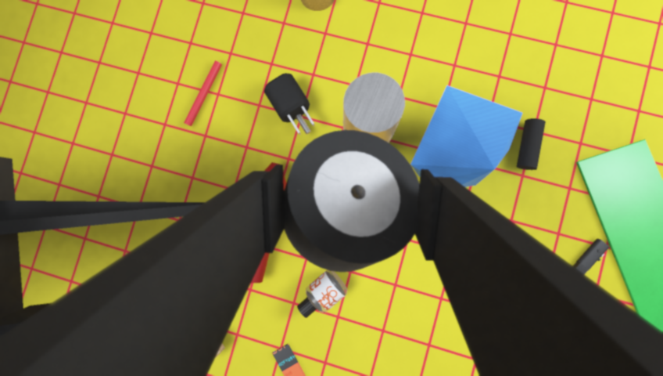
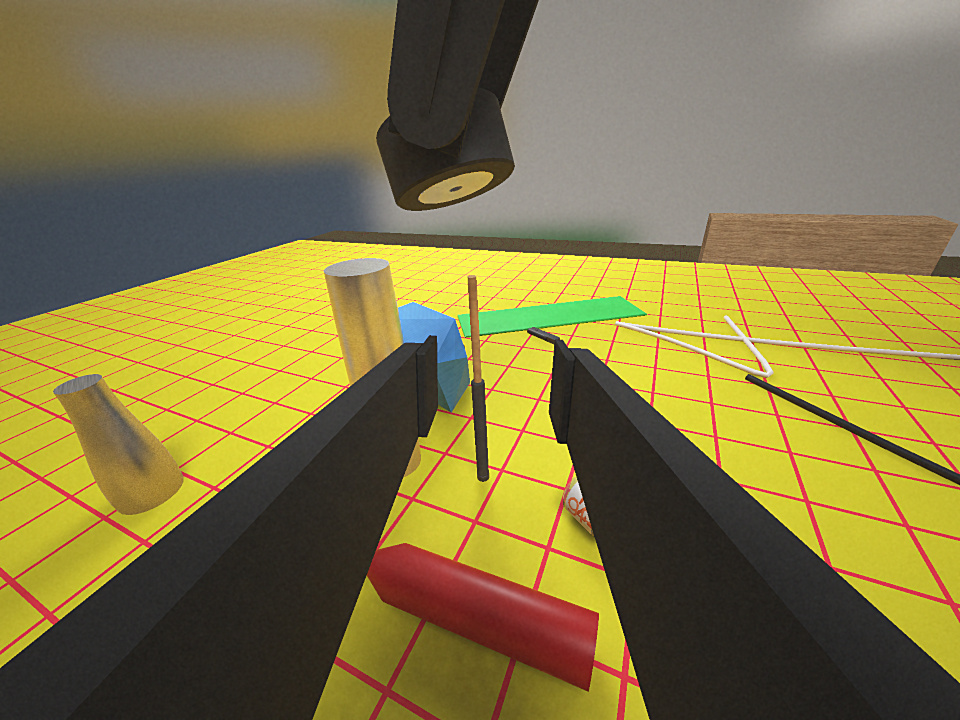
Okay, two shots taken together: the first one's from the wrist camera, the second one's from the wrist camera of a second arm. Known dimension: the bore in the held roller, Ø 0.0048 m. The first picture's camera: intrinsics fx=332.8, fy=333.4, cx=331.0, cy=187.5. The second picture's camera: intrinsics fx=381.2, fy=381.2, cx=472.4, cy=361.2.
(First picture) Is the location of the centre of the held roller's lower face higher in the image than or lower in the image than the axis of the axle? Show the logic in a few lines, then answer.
Leading end at (340,211), axle at (358,217)
Gap along the axis ≈ 33.9 mm
Pushed straight on, it lands at (342,211)
Its miss has a component of 5.6 px up in the image
Scale that way ≈ 2.16 px/mm
Offset = 5.6 / 2.16 = 2.6 mm
Final answer: Higher
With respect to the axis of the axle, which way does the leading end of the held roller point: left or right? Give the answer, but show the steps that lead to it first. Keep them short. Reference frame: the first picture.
Leading end at (340,211)
20 mm back along its center line: (357,193)
If it were straight, that would be at (338,211)
The difference has a component of 18.9 px right
At about 3.26 px/mm, that's 18.9 / 3.26 = 5.8 mm
Its rear end leans asin(5.8 / 20) = 17° that way, so its leading end points left
Final answer: Left
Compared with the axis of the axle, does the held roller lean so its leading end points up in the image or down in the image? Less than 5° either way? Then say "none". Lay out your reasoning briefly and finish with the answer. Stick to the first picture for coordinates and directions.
Leading end at (340,211)
20 mm back along its center line: (357,193)
If it were straight, that would be at (338,211)
The difference has a component of 18.4 px up in the image
At about 3.26 px/mm, that's 18.4 / 3.26 = 5.6 mm
Its rear end leans asin(5.6 / 20) = 16° that way, so its leading end points down in the image
Final answer: Down
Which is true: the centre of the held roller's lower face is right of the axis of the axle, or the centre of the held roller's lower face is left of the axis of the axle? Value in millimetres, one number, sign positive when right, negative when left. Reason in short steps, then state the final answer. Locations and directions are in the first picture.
Leading end at (340,211), axle at (358,217)
Gap along the axis ≈ 33.9 mm
Pushed straight on, it lands at (342,211)
Its miss has a component of 16.3 px left
Scale that way ≈ 2.15 px/mm
Offset = 16.3 / 2.15 = 7.6 mm
Final answer: -7.6
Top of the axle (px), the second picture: (471,276)
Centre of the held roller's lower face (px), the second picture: (455,189)
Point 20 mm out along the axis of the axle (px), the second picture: (469,225)
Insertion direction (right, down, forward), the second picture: [0.05, 0.87, 0.50]
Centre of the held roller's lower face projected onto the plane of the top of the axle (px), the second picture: (462,282)
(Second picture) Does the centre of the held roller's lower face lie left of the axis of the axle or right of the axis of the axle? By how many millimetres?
Left, 4.0 mm
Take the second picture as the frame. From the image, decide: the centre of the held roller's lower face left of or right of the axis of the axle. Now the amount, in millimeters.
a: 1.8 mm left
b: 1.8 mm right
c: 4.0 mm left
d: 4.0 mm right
c
